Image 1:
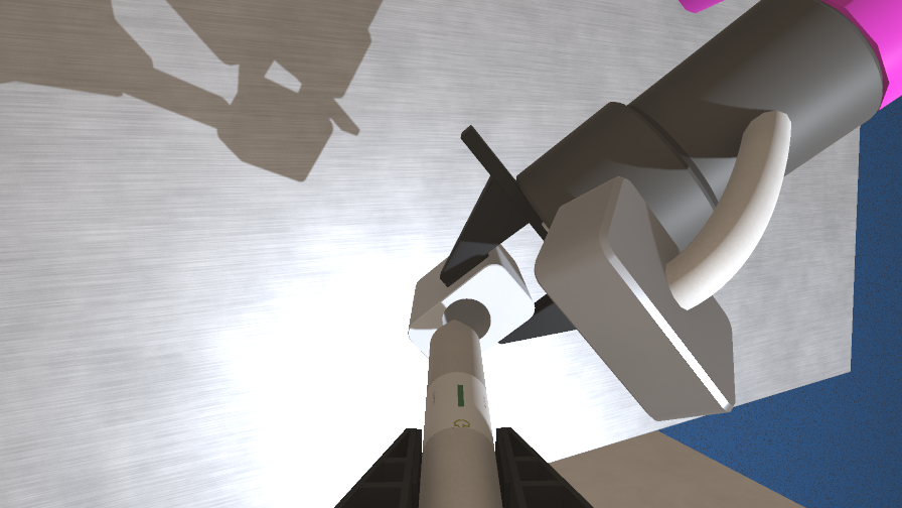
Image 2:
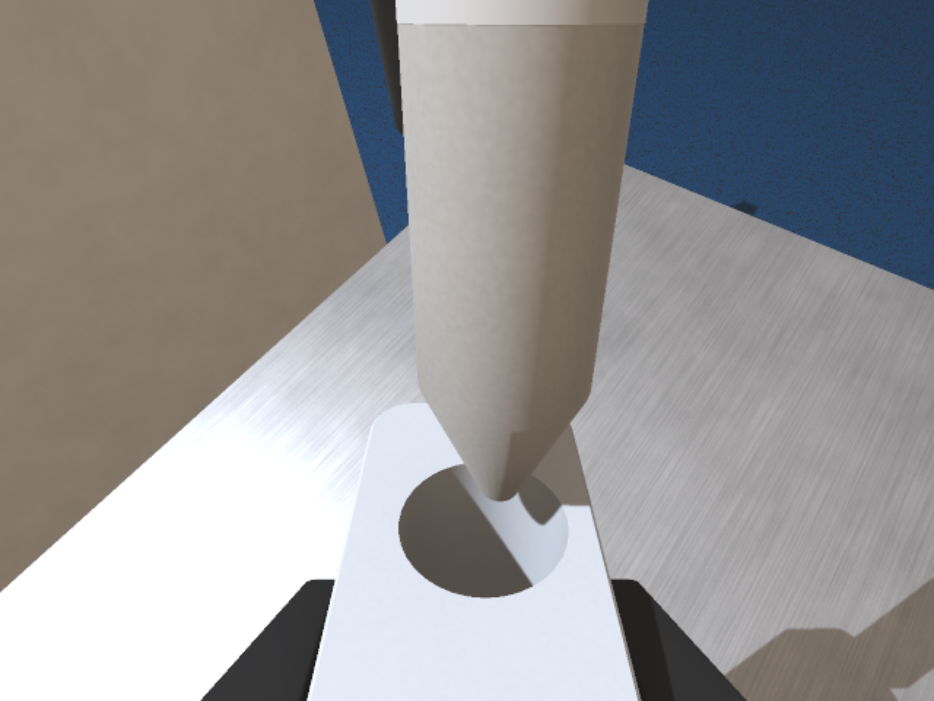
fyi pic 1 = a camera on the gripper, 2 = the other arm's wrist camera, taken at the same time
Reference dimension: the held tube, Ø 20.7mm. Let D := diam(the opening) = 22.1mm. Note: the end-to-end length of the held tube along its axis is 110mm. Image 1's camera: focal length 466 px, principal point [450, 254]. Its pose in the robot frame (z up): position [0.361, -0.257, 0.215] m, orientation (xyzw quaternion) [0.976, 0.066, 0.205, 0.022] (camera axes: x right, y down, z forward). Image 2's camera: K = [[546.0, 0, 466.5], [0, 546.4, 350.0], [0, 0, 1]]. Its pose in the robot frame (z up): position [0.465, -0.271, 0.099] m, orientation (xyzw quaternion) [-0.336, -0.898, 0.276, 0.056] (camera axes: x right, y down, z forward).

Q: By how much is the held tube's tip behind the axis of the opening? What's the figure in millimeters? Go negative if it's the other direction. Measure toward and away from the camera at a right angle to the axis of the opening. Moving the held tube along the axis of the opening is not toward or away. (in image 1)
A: 1.3
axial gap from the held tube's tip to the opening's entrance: 0.8 mm
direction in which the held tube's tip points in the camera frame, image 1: [-0.01, -0.31, 0.95]
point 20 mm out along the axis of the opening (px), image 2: [486, 397]
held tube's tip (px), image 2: [499, 487]
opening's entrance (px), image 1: [466, 321]

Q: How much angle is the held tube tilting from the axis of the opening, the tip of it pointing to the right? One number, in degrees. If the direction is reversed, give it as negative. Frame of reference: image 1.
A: 0
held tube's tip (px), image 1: [454, 325]
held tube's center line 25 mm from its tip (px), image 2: [505, 329]
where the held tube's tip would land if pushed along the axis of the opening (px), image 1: [454, 324]
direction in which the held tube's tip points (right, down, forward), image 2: [0.00, 0.85, 0.52]
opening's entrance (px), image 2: [483, 521]

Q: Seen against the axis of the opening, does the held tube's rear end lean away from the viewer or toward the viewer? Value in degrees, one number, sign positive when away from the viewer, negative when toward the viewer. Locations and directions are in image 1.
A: 0
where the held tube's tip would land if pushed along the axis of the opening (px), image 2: [499, 491]
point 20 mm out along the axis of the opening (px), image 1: [468, 342]
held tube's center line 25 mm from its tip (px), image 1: [455, 353]
